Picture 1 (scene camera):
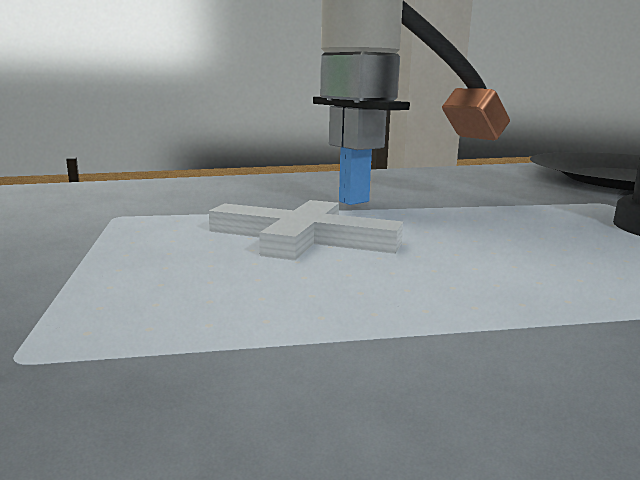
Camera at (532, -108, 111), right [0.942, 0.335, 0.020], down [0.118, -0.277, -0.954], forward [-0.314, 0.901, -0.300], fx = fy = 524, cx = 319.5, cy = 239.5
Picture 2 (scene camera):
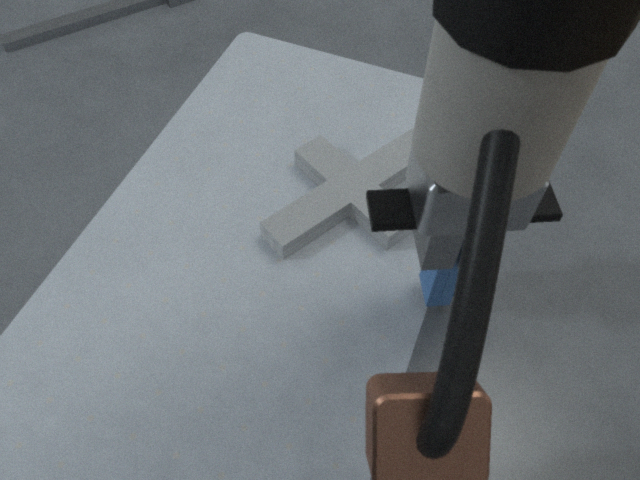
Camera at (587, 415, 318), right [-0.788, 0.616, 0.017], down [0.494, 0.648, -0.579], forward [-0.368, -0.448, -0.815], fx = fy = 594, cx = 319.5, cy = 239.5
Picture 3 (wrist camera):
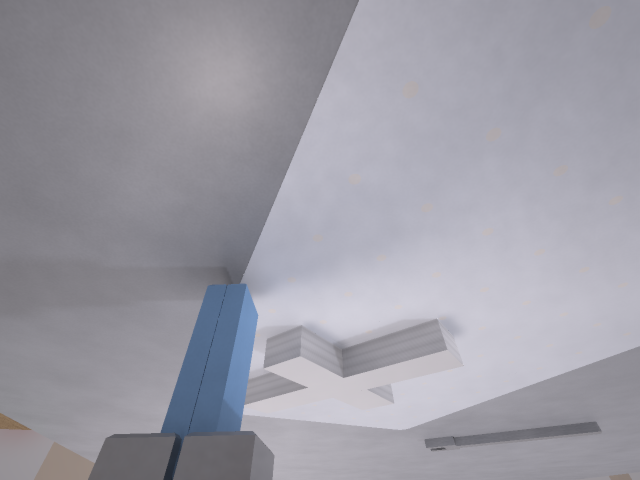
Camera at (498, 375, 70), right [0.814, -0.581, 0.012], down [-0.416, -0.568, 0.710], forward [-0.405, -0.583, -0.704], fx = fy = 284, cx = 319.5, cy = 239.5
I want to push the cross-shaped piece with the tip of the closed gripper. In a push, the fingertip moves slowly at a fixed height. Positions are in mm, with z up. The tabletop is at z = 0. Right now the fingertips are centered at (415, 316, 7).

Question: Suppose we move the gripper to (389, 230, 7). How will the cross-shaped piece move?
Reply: It slides, and turns counterclockwise by about 25° (seen from above).

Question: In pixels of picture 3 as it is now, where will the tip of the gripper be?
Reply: (311, 375)

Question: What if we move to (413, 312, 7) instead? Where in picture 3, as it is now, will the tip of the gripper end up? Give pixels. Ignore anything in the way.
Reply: (238, 303)

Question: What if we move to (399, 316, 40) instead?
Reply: (183, 397)

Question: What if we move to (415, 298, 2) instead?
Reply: (266, 307)
